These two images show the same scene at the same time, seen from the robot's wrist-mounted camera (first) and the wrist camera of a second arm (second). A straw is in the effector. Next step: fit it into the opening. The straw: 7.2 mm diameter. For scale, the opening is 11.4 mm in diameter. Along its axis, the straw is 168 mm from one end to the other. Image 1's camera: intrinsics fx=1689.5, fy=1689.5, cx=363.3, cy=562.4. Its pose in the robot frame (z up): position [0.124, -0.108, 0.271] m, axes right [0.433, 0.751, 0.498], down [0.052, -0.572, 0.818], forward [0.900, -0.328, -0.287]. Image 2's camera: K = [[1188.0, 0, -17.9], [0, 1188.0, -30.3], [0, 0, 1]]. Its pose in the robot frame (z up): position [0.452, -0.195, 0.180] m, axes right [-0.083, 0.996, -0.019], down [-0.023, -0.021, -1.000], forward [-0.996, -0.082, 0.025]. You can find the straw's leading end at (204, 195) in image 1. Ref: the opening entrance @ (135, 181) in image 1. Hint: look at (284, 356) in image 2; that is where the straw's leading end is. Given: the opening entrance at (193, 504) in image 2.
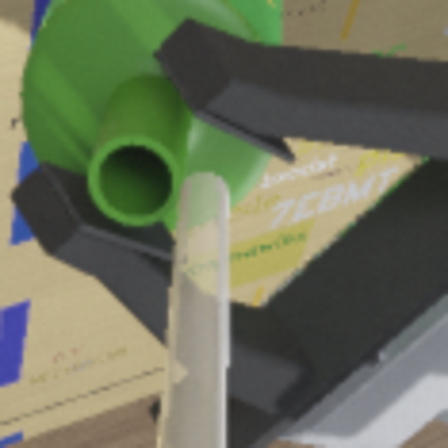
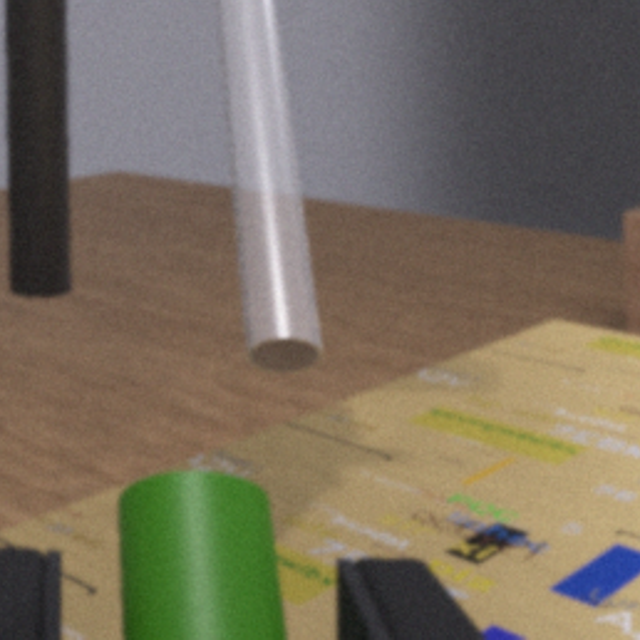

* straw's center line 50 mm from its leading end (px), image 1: (197, 332)
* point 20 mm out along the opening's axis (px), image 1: (124, 229)
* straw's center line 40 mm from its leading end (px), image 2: (250, 55)
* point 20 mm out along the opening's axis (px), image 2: (177, 314)
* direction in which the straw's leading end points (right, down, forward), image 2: [-0.08, 0.68, -0.73]
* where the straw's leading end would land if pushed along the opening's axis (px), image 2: (302, 477)
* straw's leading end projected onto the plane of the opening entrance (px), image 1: (207, 168)

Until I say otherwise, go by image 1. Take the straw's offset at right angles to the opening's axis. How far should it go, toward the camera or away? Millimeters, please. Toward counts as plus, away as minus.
-4.2 mm

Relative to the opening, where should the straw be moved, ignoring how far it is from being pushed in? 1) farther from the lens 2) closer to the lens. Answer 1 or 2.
1

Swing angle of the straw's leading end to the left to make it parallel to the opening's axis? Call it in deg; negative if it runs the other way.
-1

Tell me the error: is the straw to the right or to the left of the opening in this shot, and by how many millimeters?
To the right, 10.4 millimeters

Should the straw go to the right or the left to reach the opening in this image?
The left

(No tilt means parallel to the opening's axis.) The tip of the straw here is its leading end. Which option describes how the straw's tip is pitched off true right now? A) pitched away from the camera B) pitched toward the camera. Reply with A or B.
A

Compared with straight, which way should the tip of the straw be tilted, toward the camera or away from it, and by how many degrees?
Toward the camera, 2°
